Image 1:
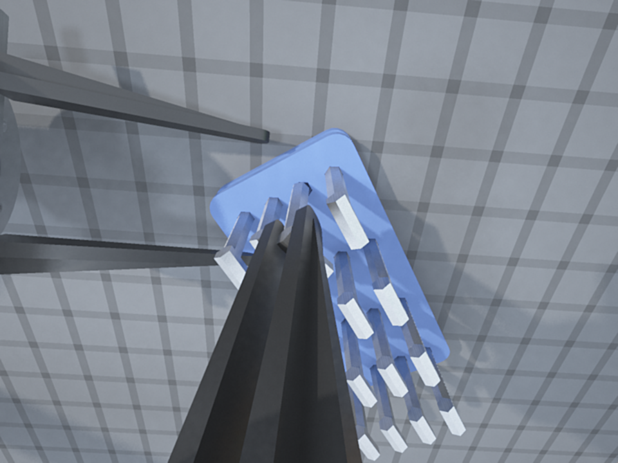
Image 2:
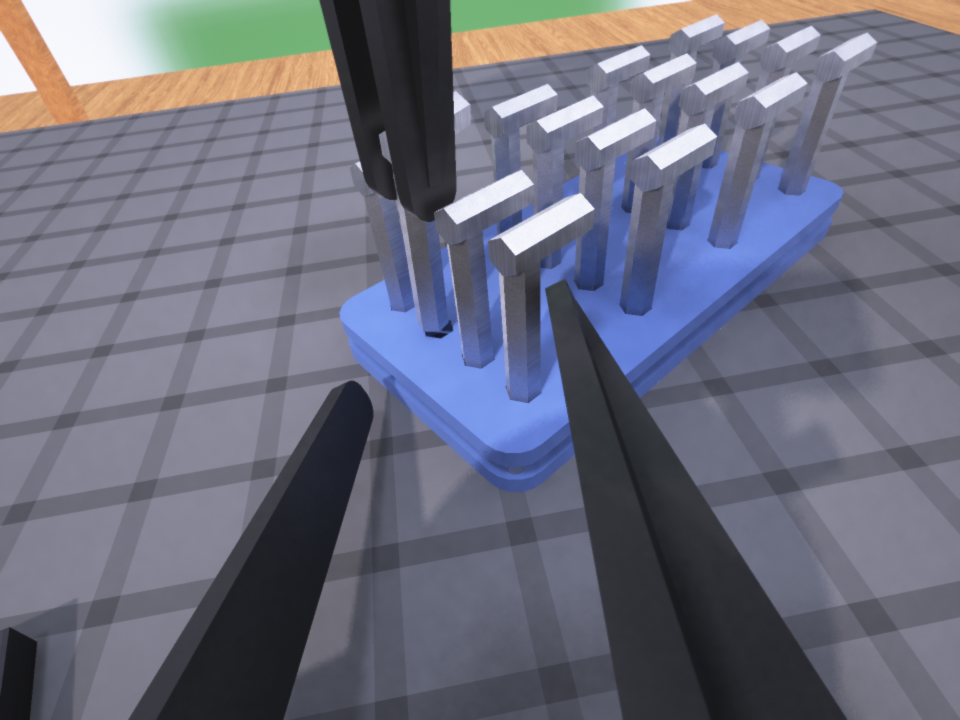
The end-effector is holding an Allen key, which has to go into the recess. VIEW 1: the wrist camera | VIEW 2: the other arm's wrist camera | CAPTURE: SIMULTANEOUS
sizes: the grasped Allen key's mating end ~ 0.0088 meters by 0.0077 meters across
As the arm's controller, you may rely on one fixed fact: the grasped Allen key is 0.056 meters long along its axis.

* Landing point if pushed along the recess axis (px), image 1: [300, 187]

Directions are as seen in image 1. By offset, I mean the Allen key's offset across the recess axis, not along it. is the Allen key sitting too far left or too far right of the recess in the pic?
too far left

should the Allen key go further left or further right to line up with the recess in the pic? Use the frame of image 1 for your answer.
further right
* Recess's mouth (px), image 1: [303, 189]

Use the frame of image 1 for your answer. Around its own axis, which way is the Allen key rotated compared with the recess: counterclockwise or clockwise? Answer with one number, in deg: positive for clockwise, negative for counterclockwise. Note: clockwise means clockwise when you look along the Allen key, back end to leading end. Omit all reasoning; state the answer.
-15

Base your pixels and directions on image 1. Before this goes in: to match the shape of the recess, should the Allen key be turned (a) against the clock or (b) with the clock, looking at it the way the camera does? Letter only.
b
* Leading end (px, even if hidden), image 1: [300, 189]

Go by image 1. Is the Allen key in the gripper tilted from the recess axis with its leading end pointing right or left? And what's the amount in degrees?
Right, 1°
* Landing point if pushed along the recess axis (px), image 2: [434, 332]
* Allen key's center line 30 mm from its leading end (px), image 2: [420, 229]
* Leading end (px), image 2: [433, 323]

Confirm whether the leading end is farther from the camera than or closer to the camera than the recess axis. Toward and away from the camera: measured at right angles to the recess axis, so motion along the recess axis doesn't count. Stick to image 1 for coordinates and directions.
Closer

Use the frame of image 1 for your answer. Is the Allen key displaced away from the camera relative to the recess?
No
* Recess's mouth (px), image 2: [438, 328]
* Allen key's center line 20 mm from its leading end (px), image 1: [297, 206]
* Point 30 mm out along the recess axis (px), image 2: [422, 236]

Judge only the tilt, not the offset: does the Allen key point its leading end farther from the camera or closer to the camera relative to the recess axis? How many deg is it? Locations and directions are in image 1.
Closer, 2°

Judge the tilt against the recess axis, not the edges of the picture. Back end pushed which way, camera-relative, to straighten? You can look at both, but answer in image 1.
Toward the camera.

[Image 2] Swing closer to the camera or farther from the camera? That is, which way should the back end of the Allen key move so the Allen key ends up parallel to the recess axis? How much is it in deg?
Farther, 1°

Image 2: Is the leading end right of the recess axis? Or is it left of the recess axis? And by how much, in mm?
Left, 1.3 mm

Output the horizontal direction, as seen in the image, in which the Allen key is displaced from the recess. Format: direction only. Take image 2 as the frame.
left
